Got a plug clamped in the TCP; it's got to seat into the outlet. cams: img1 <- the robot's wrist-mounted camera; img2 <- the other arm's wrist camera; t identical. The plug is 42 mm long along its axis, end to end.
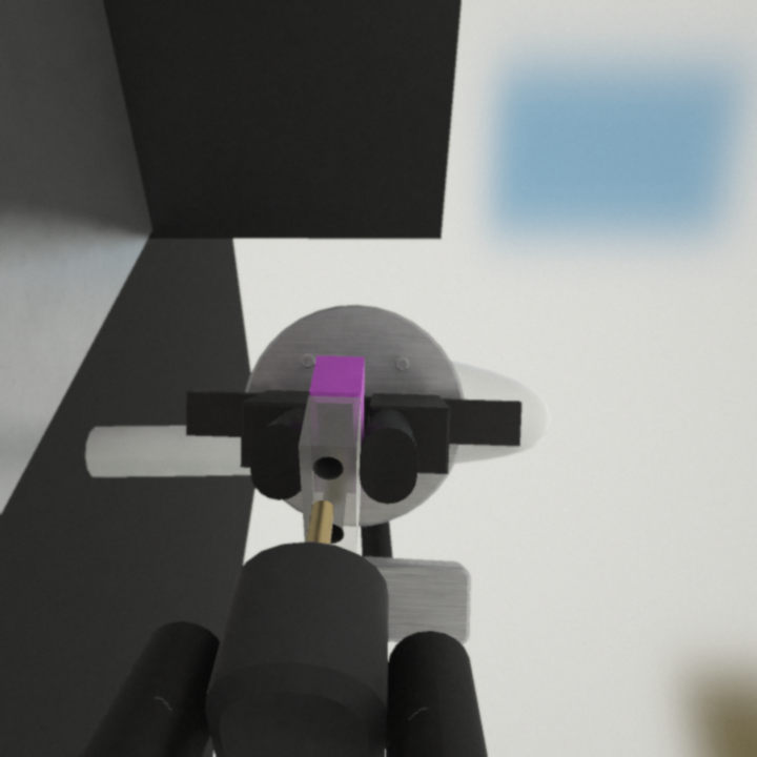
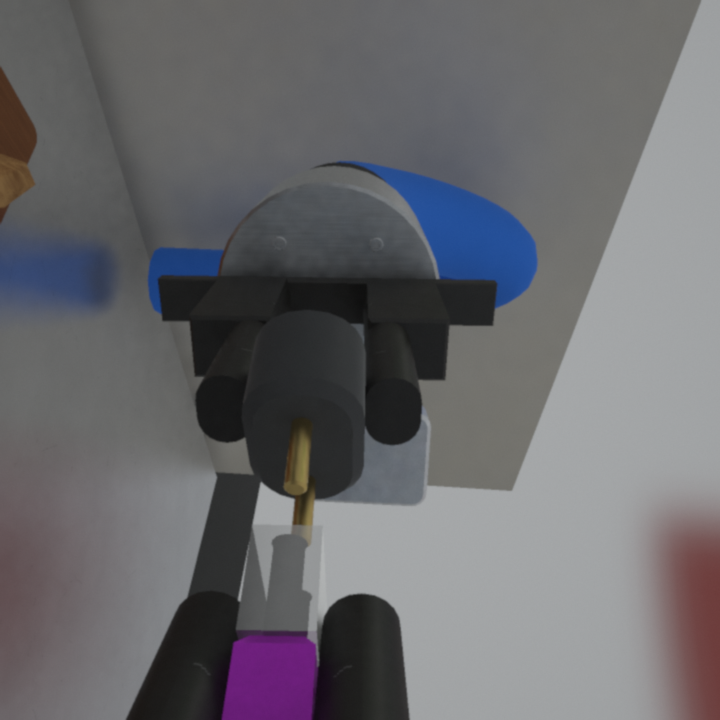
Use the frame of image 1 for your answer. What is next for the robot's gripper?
It's lined up and straight, so slide it straight in.
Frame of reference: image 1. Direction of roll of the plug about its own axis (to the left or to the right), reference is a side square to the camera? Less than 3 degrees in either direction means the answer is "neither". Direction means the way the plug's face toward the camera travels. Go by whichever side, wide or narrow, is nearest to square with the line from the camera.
Left
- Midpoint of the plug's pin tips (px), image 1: (324, 541)
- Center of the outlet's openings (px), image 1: (329, 502)
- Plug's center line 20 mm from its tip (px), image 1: (313, 628)
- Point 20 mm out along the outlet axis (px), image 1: (319, 577)
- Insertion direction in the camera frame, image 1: [0.03, -0.54, 0.84]
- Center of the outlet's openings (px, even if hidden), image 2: (293, 571)
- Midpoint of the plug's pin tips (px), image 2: (298, 518)
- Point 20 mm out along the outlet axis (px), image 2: (301, 481)
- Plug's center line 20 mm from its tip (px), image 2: (305, 439)
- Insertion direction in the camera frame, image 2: [-0.01, 0.68, -0.73]
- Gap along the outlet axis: 1.12 cm
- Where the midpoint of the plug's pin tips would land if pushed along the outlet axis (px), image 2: (293, 571)
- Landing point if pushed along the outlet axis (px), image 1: (329, 502)
